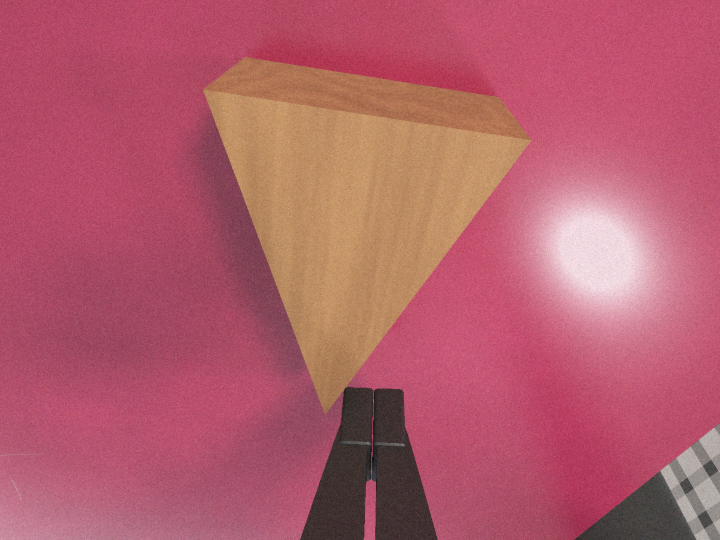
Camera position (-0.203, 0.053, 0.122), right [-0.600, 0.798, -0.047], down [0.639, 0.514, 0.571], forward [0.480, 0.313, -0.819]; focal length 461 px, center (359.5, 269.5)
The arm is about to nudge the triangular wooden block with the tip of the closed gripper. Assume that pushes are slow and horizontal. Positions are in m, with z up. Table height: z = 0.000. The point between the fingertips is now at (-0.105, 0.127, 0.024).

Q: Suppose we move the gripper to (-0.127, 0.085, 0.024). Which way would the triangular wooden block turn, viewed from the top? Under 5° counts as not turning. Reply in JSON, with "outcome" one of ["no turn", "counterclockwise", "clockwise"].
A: {"outcome": "clockwise"}

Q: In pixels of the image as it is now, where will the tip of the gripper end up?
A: (303, 303)

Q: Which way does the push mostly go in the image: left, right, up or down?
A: up

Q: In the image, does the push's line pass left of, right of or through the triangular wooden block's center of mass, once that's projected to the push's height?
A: Left of it
